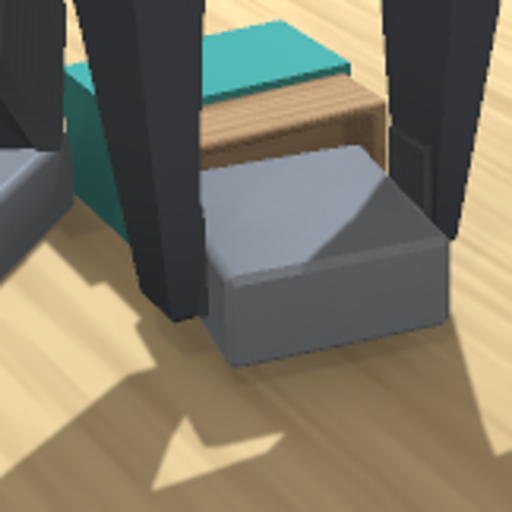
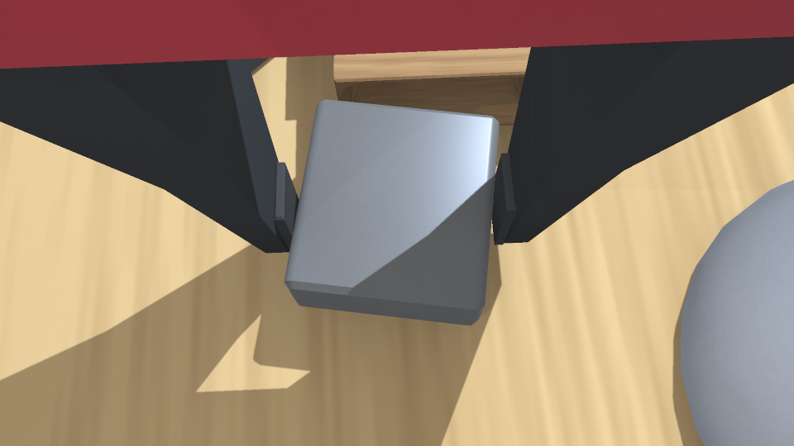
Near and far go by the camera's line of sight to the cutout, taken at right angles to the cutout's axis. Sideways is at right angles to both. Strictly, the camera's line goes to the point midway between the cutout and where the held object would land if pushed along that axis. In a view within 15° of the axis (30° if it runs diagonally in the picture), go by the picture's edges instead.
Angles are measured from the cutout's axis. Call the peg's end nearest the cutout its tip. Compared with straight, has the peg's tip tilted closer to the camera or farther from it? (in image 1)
Farther from the camera.

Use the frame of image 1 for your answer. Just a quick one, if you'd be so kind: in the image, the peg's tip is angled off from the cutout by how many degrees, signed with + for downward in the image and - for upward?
-7°

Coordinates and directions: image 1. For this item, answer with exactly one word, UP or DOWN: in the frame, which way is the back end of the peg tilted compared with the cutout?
DOWN

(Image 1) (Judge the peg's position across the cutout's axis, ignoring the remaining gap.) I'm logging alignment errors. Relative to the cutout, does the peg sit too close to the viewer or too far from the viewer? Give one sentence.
It sits too close to the viewer.

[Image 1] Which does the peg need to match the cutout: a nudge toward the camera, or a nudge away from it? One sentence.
It needs a nudge away from the camera.

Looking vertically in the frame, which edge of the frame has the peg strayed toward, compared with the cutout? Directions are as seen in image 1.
The bottom edge

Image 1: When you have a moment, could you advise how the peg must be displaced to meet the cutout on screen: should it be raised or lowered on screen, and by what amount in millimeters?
Raised, 4.6 mm

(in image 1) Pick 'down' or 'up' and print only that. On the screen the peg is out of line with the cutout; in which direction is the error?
down
